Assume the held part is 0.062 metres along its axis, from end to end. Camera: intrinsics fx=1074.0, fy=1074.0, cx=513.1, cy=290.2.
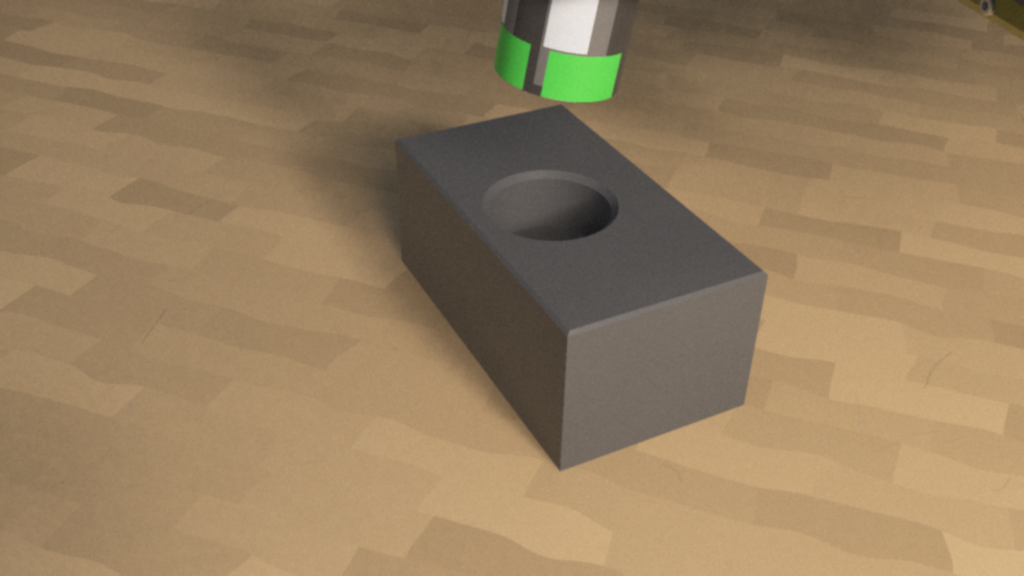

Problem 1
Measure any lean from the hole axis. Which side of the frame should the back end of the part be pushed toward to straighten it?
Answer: Left
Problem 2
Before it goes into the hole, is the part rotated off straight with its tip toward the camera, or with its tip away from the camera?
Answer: It's rotated with its tip toward the camera.
